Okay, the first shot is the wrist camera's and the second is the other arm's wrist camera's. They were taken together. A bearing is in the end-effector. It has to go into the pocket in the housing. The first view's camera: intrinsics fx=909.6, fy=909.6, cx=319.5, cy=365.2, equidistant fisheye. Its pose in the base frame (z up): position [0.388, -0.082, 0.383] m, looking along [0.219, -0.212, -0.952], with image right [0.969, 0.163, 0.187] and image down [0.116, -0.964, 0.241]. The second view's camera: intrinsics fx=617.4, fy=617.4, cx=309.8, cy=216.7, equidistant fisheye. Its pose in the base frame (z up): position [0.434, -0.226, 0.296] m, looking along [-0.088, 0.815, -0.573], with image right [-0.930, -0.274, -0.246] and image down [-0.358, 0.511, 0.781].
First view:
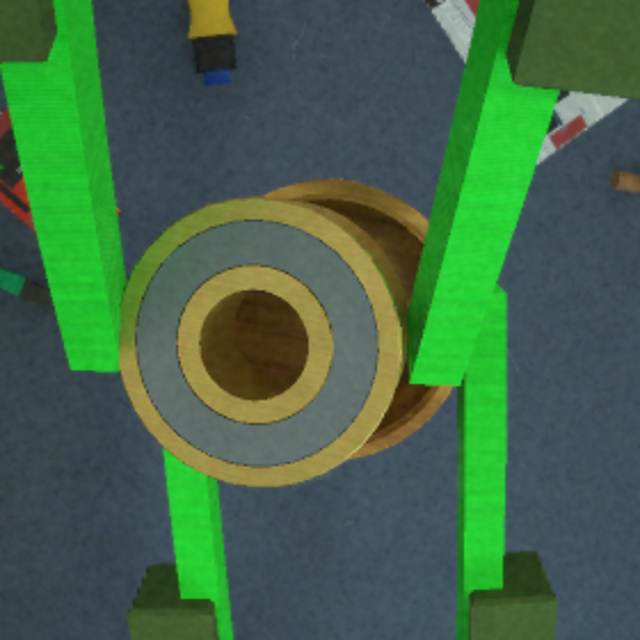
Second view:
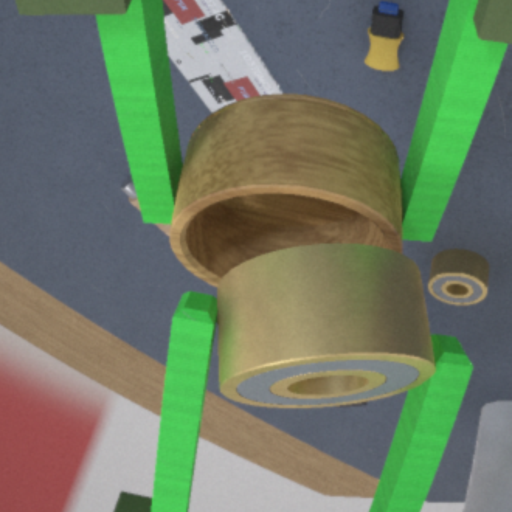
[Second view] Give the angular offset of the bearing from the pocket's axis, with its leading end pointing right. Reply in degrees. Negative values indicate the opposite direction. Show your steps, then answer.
Leading end at x=319, y=289
20 mm back along its center line: x=327, y=378
If it were straight, that would be at x=315, y=376
The difference has a component of 12.7 px right
At about 4.89 px/mm, that's 12.7 / 4.89 = 2.6 mm
Its tail end leans asin(2.6 / 20) = 7° that way, so its leading end points left
=> -7
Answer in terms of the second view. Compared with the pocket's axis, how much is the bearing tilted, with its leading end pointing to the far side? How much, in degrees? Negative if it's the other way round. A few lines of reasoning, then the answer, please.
Leading end at x=319, y=289
20 mm back along its center line: x=327, y=378
If it were straight, that would be at x=315, y=376
The difference has a component of 1.9 px to the far side
At about 1.51 px/mm, that's 1.9 / 1.51 = 1.3 mm
Its tail end leans asin(1.3 / 20) = 4° that way, so its leading end points to the near side
=> -4
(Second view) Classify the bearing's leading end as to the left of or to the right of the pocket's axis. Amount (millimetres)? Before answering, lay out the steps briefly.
Leading end at x=319, y=289, pocket at x=285, y=254
Gap along the axis ≈ 7.5 mm
Pushed straight in, it lands at x=320, y=259
Its miss has a component of 35.6 px right
Scale that way ≈ 4.5 px/mm
Offset = 35.6 / 4.5 = 7.9 mm
=> Right, 7.9 mm
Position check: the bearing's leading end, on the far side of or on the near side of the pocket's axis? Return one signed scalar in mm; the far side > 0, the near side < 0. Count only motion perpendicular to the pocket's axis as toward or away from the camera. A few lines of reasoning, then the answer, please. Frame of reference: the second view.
Leading end at x=319, y=289, pocket at x=285, y=254
Gap along the axis ≈ 7.5 mm
Pushed straight in, it lands at x=320, y=259
Its miss has a component of 2.4 px to the far side
Scale that way ≈ 2.19 px/mm
Offset = 2.4 / 2.19 = 1.1 mm
=> 1.1
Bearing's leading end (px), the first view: x=281, y=328
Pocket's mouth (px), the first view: x=327, y=324
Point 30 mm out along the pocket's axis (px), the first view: x=325, y=358
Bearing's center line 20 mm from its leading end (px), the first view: x=255, y=344
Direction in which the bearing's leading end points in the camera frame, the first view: [0.15, -0.16, 0.98]
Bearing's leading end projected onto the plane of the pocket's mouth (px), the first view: x=283, y=321
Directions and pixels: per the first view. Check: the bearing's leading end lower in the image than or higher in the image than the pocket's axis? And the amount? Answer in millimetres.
Higher, 0.5 mm
